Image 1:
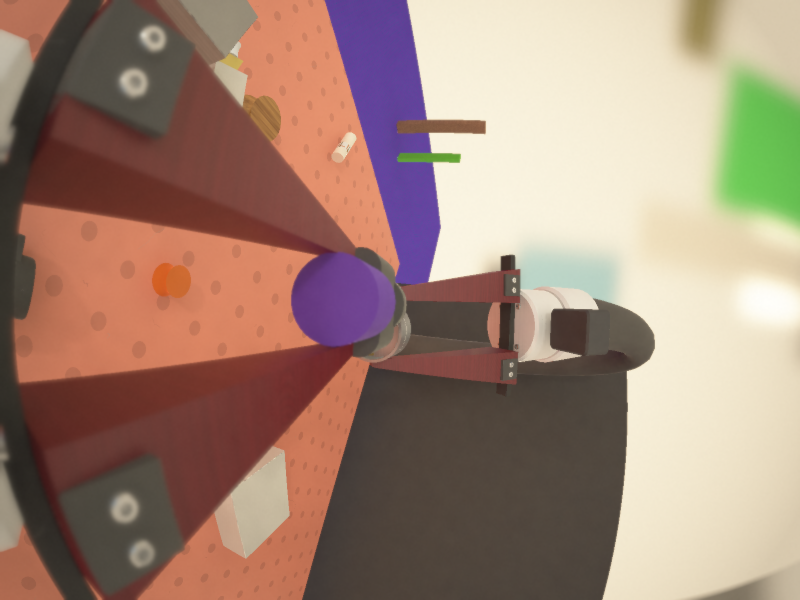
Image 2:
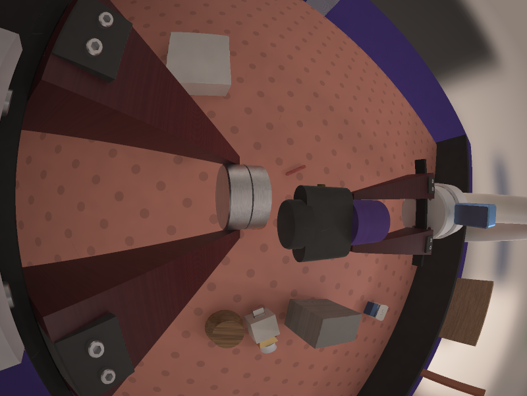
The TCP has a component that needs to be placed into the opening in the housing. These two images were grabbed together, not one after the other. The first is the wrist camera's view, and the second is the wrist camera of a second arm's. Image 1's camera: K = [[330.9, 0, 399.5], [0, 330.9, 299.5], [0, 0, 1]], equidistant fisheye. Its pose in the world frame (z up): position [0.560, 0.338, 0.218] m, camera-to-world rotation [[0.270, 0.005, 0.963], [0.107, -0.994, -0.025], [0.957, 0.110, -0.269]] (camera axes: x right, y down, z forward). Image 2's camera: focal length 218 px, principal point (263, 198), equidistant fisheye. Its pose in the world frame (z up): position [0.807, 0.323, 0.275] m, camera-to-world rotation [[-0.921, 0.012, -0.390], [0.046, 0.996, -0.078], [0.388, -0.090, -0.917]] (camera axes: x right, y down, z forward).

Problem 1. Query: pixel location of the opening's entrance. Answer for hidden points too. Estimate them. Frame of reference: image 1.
(371, 331)
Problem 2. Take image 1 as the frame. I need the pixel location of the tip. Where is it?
(380, 304)
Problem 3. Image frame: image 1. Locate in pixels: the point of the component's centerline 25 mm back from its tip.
(369, 303)
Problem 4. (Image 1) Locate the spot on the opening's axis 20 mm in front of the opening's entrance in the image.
(358, 334)
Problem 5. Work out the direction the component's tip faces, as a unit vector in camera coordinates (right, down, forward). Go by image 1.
[0.16, 0.04, 0.99]
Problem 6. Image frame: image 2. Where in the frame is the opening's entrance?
(258, 196)
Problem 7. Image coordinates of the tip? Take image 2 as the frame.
(285, 224)
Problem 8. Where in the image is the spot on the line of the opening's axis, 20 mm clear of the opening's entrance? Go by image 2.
(285, 196)
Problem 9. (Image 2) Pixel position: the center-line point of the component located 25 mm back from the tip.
(319, 223)
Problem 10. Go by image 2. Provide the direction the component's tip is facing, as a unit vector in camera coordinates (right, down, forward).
[-0.96, -0.03, -0.28]
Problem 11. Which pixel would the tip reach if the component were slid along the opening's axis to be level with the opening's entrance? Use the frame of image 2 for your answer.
(265, 225)
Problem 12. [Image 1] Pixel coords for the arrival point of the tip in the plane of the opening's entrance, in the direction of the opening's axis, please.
(387, 304)
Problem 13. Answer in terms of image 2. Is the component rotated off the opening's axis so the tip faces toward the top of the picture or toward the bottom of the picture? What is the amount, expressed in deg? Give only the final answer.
Up, 2°
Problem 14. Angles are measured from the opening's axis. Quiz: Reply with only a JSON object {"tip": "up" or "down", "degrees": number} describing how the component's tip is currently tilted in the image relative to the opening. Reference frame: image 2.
{"tip": "up", "degrees": 2}
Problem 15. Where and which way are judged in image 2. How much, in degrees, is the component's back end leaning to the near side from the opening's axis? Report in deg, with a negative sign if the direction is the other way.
7
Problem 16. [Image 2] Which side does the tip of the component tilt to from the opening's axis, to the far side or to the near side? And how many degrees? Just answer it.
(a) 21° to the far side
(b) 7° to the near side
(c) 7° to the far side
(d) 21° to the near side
c
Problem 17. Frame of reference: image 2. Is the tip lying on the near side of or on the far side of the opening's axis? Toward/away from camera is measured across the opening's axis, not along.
Near side
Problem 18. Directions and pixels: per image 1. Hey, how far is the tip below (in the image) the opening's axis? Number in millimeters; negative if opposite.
-15
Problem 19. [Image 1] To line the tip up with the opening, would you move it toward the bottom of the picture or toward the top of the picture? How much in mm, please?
Down, 15 mm
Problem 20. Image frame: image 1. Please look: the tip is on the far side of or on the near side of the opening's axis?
Near side
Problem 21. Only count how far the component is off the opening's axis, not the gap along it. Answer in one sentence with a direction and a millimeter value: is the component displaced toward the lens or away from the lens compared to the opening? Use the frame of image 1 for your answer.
It is displaced 13 mm toward the lens.
